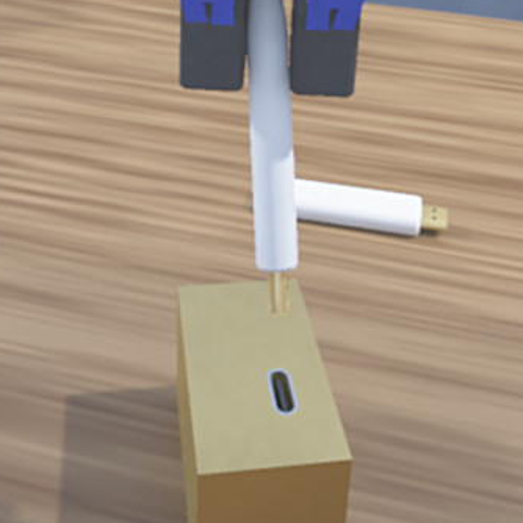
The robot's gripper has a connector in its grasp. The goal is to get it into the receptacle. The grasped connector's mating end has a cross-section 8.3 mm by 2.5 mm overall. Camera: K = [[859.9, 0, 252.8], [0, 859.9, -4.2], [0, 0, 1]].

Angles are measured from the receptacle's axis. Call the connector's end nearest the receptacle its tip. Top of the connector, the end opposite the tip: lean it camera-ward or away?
Camera-ward
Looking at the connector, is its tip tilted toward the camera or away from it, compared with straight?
toward
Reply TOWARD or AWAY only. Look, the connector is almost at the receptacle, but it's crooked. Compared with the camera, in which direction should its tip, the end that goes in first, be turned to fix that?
AWAY
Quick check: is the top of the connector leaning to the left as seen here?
Yes.
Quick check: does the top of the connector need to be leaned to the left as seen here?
No.
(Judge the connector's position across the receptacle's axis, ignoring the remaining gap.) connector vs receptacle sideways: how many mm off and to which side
1.3 mm, left
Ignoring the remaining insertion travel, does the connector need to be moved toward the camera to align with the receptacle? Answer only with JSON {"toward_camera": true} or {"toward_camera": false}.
{"toward_camera": false}
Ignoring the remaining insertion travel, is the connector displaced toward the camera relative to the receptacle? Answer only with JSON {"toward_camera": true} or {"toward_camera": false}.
{"toward_camera": true}
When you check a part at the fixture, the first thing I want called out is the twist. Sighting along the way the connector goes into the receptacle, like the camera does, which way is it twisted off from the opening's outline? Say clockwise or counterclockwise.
clockwise
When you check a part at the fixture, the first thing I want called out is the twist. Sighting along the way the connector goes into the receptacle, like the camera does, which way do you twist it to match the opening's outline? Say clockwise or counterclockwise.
counterclockwise
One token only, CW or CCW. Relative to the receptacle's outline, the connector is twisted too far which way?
CW
